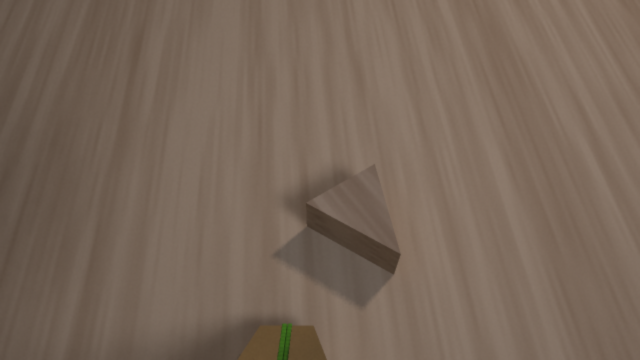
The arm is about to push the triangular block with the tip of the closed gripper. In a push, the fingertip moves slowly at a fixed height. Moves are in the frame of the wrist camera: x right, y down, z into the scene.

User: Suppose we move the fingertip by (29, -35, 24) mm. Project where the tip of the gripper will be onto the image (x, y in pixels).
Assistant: (369, 223)

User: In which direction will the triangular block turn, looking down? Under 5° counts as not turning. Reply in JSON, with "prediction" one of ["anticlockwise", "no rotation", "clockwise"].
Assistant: {"prediction": "anticlockwise"}

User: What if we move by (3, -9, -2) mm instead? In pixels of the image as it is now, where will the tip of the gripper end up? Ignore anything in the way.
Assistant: (295, 308)
